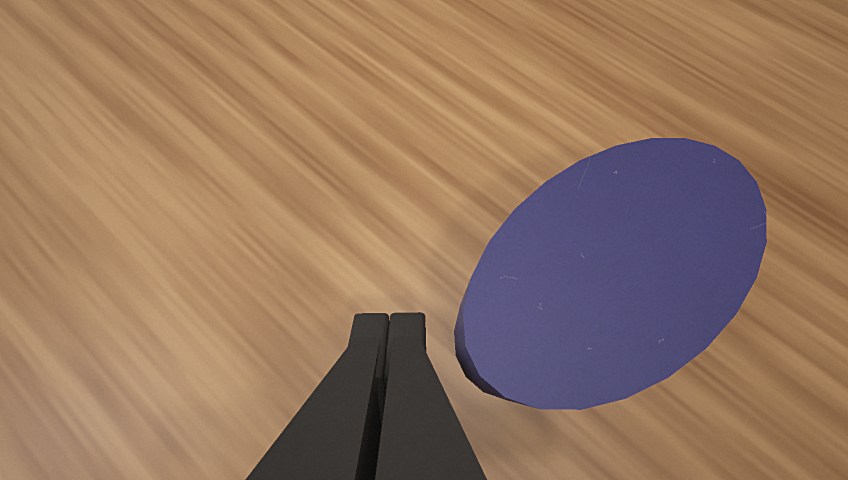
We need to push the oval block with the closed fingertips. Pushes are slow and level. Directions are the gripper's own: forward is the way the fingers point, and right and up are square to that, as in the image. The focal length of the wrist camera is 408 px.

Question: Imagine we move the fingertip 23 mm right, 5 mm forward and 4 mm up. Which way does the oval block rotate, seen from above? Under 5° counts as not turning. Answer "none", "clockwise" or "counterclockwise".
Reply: none
